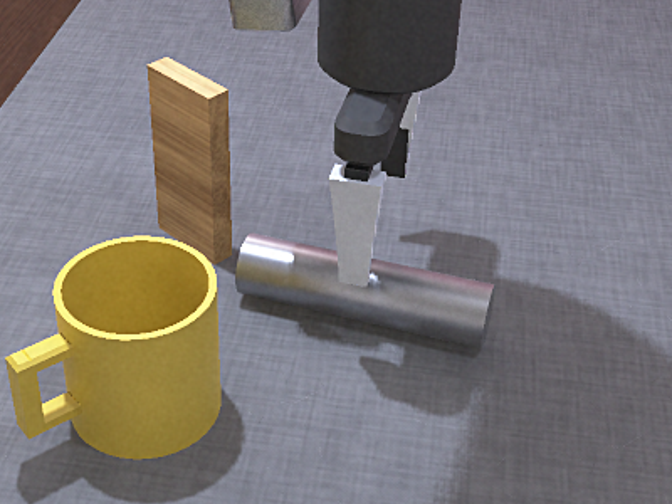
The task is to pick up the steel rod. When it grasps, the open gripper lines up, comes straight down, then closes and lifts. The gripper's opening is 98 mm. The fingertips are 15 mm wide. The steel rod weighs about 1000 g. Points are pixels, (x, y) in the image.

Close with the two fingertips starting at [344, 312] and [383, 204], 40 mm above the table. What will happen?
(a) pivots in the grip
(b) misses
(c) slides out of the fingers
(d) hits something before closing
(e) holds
b
